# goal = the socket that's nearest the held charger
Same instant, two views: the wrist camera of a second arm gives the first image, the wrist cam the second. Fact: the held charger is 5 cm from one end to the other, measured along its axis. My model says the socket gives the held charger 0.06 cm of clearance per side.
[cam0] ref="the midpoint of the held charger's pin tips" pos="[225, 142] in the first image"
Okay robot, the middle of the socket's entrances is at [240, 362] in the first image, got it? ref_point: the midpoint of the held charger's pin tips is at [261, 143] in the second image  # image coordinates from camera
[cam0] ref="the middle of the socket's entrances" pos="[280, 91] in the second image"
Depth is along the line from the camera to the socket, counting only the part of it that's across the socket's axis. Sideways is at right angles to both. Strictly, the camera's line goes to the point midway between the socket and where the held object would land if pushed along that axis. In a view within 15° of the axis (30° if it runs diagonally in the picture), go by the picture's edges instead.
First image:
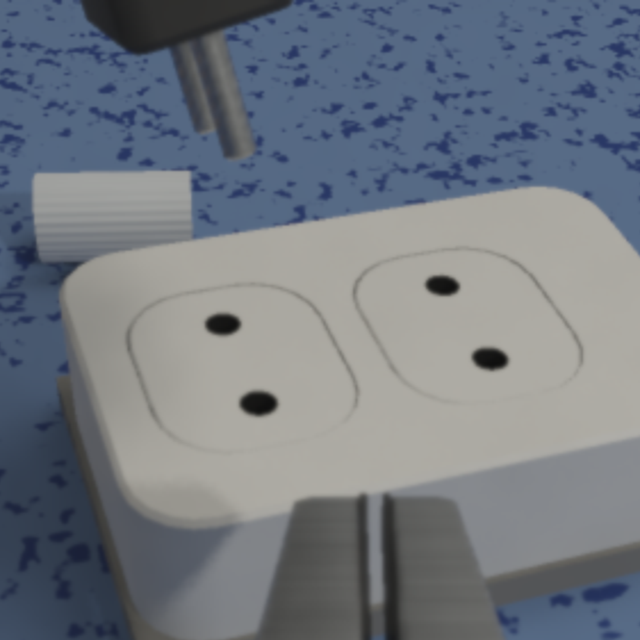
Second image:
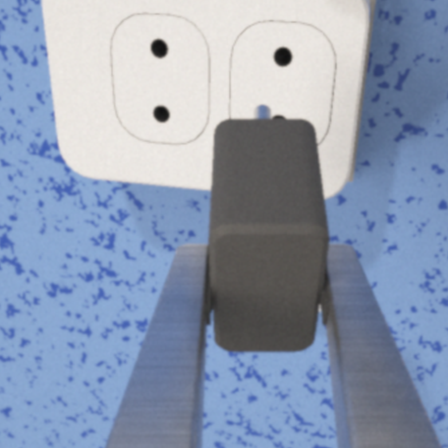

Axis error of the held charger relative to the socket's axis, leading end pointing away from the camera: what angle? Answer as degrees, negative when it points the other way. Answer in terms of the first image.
-16

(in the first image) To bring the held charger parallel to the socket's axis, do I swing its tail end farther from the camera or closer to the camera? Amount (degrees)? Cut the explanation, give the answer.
Closer, 16°
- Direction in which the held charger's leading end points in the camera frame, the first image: [0.25, 0.81, 0.53]
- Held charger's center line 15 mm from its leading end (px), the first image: [190, 24]

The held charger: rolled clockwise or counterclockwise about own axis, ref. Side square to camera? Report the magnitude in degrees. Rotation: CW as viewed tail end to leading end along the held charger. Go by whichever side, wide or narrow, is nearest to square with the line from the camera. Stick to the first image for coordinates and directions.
Counterclockwise, 9°
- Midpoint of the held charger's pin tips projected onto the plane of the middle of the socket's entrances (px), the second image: [279, 111]
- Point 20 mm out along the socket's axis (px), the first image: [238, 247]
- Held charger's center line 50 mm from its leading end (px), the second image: [266, 299]
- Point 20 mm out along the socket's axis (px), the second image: [270, 108]

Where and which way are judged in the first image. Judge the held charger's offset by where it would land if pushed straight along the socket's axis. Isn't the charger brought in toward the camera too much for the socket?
No
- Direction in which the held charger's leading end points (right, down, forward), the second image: [0.00, -0.75, 0.66]

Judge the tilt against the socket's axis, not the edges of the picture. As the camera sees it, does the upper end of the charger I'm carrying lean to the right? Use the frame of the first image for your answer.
No

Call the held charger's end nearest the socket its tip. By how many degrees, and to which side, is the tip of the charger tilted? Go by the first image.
15° to the right
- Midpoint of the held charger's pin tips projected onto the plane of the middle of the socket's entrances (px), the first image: [229, 338]

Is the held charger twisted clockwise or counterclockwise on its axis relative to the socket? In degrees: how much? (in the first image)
0°

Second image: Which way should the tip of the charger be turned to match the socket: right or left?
Right
